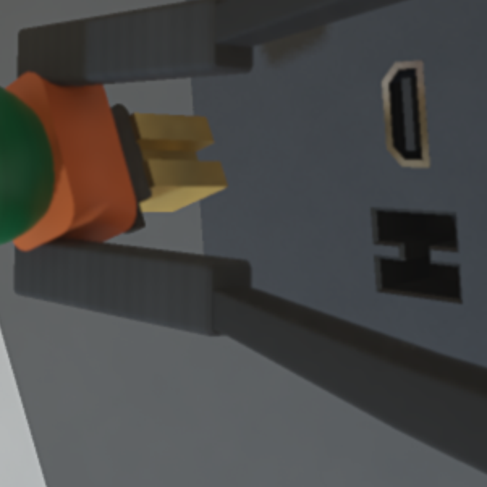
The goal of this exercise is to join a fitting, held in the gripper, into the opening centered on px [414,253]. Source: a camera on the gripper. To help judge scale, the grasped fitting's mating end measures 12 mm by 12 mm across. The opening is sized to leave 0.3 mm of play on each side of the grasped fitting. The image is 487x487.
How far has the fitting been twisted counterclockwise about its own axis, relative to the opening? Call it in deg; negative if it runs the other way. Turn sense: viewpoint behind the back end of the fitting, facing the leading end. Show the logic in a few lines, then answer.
Across its leading end, its midline runs from [181, 132] to [201, 197]
Matched to the opening, that would run from [191, 129] to [191, 199]
So it's rolled about 22° counterclockwise
Answer: 22
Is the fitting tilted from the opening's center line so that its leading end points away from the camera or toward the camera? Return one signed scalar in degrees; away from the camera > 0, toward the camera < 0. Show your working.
If it were straight, the fitting would be seen about 44° from end-on
It's seen about 43° from end-on
Its back end leans 44 - 43 = 1° toward the camera, so its leading end points away from the camera
Answer: 1
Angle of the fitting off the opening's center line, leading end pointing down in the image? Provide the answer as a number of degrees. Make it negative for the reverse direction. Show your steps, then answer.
Leading end at [191, 164]
30 mm back along its center line: [45, 161]
If it were straight, that would be at [44, 183]
The difference has a component of 21.4 px up in the image
At about 6.69 px/mm, that's 21.4 / 6.69 = 3.2 mm
Its back end leans asin(3.2 / 30) = 6° that way, so its leading end points down in the image
Answer: 6
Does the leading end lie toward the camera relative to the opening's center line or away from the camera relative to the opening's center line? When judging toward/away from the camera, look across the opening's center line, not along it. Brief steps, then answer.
Leading end at [191, 164], opening at [414, 253]
Gap along the axis ≈ 23.7 mm
Pushed straight in, it lands at [291, 151]
Its miss has a component of 94.8 px away from the camera
Scale that way ≈ 5.4 px/mm
Offset = 94.8 / 5.4 = 17.6 mm
Answer: away
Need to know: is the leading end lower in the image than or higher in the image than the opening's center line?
higher
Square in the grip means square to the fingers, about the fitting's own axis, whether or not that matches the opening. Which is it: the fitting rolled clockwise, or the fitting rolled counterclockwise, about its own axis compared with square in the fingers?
counterclockwise
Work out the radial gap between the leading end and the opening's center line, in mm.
26.2 mm
